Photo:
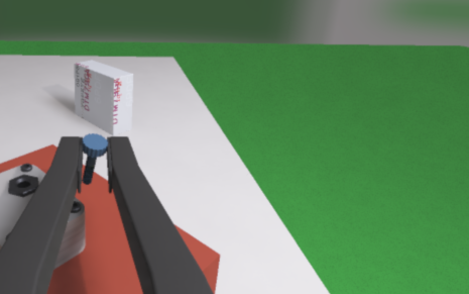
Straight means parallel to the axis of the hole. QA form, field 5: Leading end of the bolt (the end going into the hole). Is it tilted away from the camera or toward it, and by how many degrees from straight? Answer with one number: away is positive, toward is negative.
13°
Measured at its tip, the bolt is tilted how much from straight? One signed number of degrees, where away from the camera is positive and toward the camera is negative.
+13°
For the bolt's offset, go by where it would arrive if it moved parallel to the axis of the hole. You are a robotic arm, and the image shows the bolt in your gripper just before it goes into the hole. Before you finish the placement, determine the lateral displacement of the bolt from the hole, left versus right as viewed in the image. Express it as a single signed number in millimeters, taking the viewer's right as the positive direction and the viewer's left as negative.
+31.1 mm
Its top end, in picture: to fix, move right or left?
left
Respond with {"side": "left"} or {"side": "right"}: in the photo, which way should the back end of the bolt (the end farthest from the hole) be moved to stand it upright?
{"side": "left"}
